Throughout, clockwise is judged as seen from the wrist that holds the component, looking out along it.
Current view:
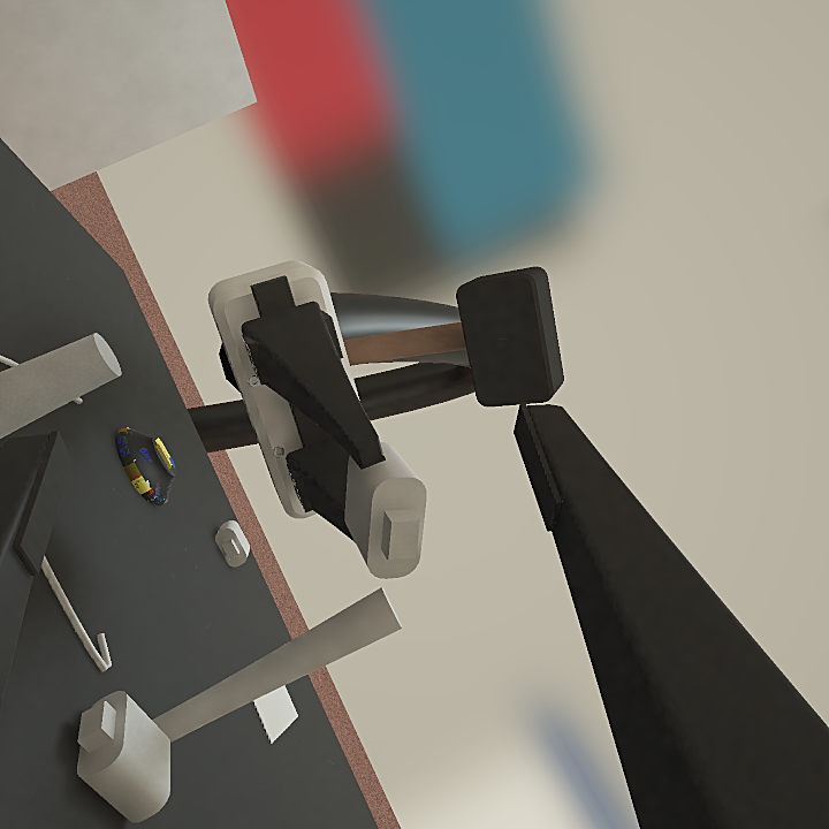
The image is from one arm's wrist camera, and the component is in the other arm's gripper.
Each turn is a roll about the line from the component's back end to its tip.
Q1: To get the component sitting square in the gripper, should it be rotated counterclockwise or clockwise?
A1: clockwise
